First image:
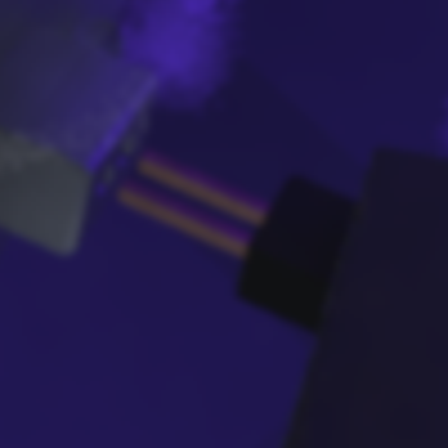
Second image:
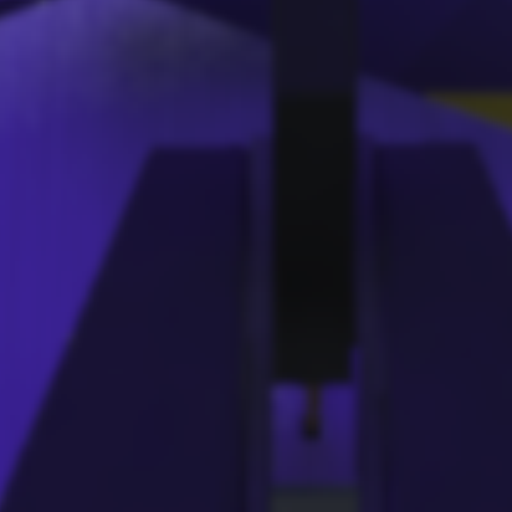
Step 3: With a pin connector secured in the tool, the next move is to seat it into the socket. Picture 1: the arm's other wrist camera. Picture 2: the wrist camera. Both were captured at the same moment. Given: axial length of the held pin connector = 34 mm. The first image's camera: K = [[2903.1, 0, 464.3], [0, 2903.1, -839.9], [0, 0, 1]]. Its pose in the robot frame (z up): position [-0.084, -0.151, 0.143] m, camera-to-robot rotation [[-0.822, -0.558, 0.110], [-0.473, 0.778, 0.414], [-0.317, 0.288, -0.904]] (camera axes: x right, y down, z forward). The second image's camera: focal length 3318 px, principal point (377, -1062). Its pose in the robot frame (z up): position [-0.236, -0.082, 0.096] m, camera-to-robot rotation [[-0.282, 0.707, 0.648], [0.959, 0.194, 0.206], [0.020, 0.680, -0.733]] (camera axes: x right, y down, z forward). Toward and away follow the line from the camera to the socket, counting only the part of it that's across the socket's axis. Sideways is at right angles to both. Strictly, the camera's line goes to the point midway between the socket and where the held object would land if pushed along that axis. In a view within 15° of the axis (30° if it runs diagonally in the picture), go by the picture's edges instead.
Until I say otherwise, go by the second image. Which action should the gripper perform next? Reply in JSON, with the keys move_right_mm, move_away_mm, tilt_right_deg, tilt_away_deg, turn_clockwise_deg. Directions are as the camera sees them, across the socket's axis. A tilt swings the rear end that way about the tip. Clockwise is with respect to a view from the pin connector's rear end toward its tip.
{"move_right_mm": 0.0, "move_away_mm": 0.1, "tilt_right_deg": 0, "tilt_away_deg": 0, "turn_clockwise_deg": 0}
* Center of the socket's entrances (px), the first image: (115, 165)
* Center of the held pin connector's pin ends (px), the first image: (132, 174)
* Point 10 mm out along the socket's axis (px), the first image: (289, 243)
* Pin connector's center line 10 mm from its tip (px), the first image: (306, 253)
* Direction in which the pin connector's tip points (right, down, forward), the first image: [-0.92, -0.33, 0.22]
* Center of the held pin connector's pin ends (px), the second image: (312, 393)
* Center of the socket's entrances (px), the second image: (313, 400)
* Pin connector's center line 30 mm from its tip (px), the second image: (314, 80)
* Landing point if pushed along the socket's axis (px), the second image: (312, 402)
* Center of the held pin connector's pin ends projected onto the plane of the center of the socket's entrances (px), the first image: (115, 166)
